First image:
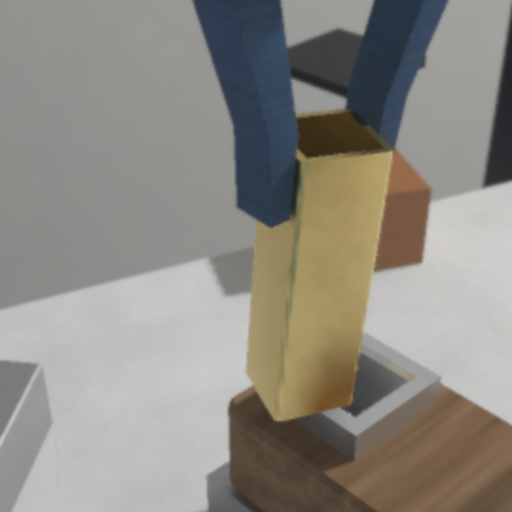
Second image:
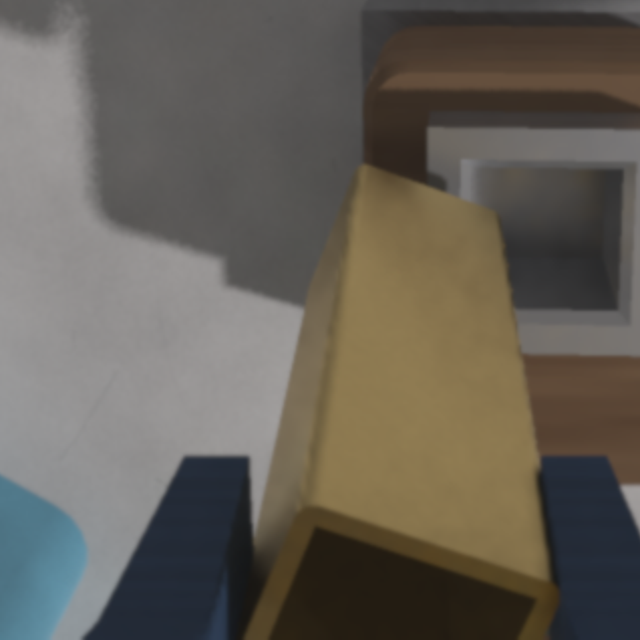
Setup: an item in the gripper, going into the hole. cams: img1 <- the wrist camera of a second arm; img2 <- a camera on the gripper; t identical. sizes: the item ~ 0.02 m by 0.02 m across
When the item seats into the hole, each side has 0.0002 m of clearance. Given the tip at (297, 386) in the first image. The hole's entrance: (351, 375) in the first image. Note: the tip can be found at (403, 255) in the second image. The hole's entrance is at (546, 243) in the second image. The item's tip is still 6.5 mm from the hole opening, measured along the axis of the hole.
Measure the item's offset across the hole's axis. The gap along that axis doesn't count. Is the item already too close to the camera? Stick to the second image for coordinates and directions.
Yes
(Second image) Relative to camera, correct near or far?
Far
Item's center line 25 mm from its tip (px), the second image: (399, 357)
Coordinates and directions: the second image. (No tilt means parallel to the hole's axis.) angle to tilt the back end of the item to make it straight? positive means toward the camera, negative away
+3°
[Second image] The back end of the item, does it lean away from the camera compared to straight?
Yes
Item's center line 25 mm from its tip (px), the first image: (307, 301)
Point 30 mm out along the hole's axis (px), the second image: (565, 349)
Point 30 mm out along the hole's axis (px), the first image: (359, 275)
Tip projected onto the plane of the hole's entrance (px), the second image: (406, 236)
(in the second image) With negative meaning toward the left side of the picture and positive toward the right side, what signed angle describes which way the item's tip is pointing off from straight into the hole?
-2°
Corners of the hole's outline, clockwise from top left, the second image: (471, 170), (625, 172), (620, 316), (470, 313)
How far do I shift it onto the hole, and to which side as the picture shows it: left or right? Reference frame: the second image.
18.9 mm to the right
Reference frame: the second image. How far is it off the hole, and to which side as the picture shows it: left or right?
18.9 mm to the left
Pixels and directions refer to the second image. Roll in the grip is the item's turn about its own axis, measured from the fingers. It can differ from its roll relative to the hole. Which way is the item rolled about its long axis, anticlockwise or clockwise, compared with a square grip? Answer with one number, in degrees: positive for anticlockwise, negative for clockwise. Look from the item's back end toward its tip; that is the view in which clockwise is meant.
-21
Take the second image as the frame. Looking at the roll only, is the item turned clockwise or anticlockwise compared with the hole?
Clockwise
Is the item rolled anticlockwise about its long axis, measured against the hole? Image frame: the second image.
No
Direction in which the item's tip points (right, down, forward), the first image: [-0.07, 0.78, 0.63]
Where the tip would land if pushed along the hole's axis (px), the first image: (297, 407)
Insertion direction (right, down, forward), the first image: [-0.01, 0.78, 0.62]
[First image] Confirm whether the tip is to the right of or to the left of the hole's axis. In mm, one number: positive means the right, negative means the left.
-13.1
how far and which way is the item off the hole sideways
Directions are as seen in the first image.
13.1 mm left
